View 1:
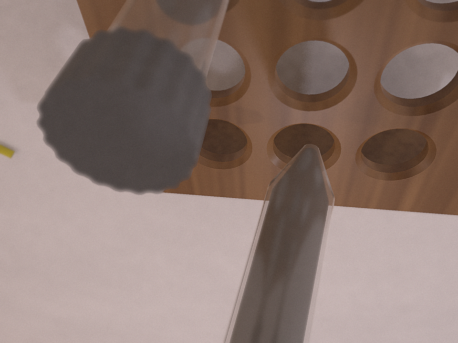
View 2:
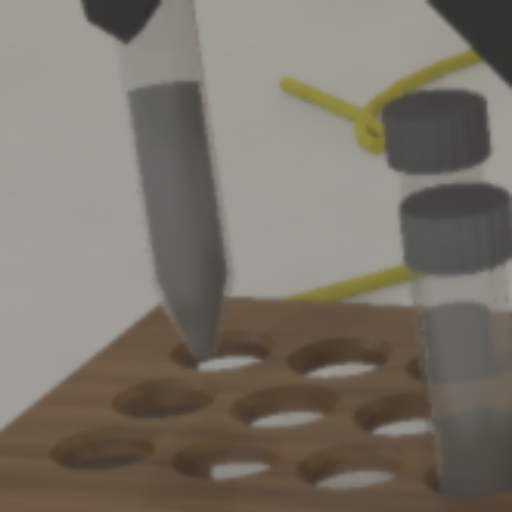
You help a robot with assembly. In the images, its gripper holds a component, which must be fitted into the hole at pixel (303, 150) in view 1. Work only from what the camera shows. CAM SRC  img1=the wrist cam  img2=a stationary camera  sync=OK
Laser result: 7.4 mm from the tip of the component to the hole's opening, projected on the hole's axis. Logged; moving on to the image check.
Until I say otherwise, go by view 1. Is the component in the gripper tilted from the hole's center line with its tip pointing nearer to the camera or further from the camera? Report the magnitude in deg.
Nearer, 6 degrees
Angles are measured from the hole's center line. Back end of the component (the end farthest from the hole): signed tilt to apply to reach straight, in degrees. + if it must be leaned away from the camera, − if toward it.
-6°
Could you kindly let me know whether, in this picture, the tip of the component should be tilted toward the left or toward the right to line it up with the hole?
The tip should be tilted toward the left.
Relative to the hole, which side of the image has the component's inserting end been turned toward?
Right
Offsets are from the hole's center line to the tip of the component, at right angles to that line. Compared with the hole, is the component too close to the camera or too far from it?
Too close
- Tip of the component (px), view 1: (311, 148)
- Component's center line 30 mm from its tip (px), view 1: (278, 288)
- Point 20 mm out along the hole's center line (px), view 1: (301, 222)
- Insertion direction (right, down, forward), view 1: [0.14, -0.75, 0.65]
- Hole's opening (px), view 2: (166, 397)
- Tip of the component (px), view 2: (204, 357)
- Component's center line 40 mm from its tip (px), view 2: (163, 88)
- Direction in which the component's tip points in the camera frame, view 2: [0.13, 0.94, 0.30]
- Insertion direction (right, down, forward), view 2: [0.09, 0.87, 0.48]
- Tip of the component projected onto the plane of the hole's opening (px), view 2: (211, 403)
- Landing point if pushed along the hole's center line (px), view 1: (311, 124)
